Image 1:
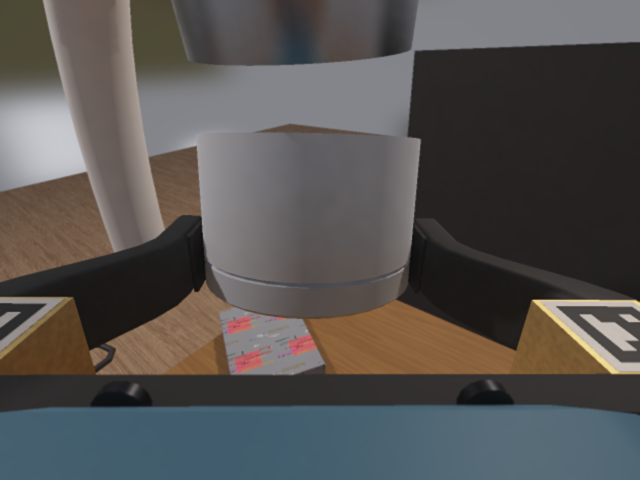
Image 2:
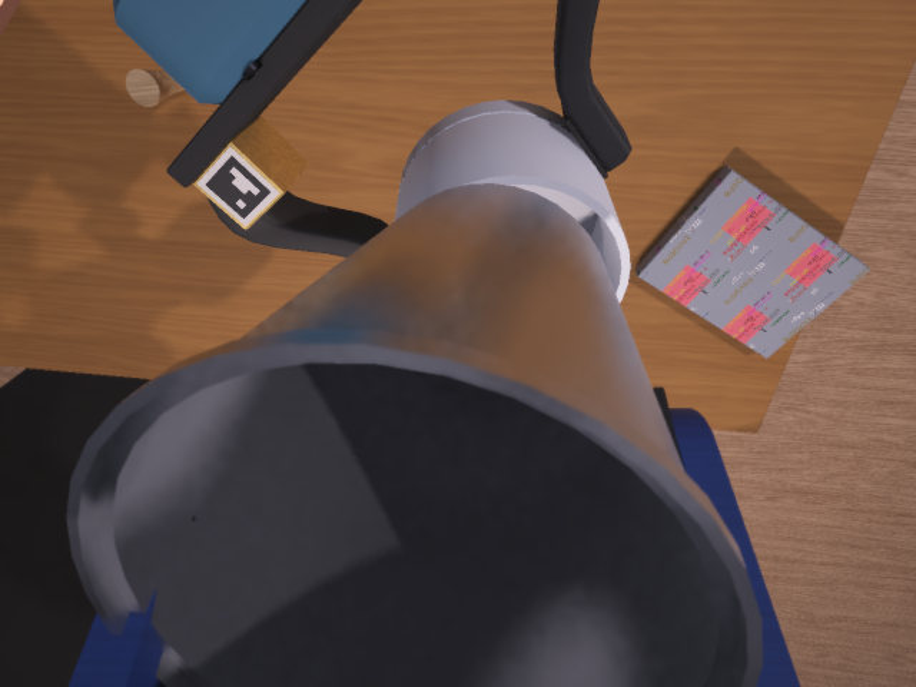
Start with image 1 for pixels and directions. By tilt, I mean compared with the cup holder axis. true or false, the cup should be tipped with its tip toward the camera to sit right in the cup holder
true

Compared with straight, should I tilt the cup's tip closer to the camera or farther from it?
Closer to the camera.

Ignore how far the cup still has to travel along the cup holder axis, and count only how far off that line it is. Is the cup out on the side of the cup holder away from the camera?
No

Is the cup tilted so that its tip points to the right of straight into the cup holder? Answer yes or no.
yes

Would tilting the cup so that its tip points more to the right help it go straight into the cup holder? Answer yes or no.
no

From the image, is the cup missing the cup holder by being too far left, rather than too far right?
Yes
